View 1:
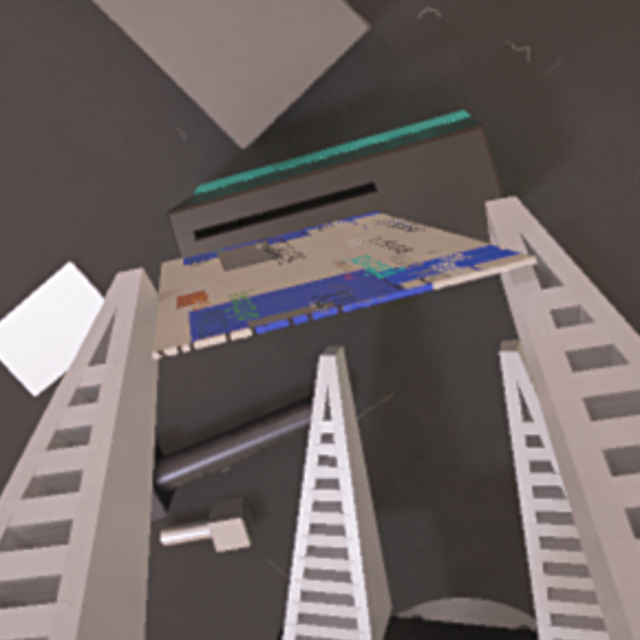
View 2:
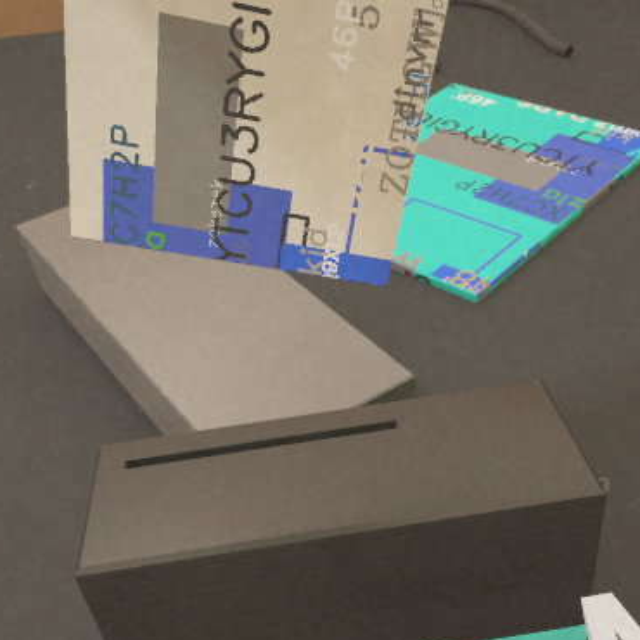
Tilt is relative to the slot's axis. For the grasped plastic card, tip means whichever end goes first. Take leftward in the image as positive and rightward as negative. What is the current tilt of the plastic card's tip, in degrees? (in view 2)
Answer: 16°

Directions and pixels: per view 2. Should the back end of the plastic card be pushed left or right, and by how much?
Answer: Left, 16°

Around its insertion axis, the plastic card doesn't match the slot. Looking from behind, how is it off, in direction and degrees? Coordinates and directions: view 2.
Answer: Clockwise by 4°

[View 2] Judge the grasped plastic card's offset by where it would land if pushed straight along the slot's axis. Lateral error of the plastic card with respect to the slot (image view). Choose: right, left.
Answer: Right
